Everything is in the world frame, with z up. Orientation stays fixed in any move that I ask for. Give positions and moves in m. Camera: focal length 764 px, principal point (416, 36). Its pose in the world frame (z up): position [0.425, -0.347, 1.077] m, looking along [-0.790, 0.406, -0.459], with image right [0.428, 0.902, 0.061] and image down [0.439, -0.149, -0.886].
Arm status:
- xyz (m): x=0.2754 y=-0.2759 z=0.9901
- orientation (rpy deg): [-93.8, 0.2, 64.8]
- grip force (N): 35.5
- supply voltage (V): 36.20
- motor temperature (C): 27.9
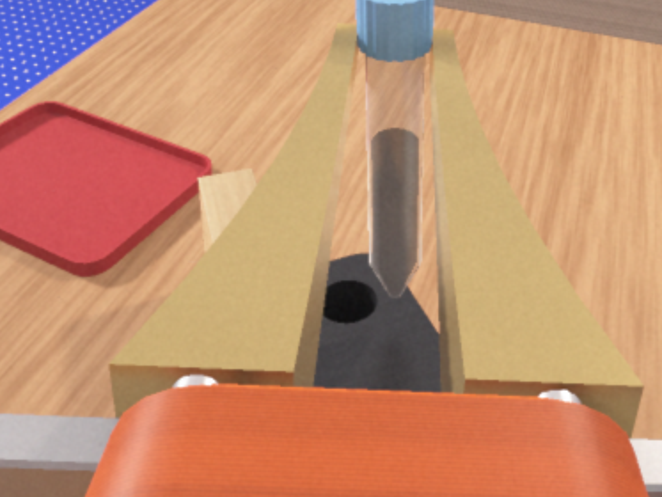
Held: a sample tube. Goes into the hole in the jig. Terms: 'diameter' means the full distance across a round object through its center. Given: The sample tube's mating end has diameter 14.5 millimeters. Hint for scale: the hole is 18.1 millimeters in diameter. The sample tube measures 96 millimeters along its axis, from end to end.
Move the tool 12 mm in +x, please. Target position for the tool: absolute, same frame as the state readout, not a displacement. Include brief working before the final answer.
Now at x=0.2754 y=-0.2759 z=0.9901
Move by x=0.0120 y=0.0000 z=0.0000
x: 0.2754 + 0.0120 = 0.2874
y: -0.2759 + 0.0000 = -0.2759
z: 0.9901 + 0.0000 = 0.9901
=> x=0.2874 y=-0.2759 z=0.9901
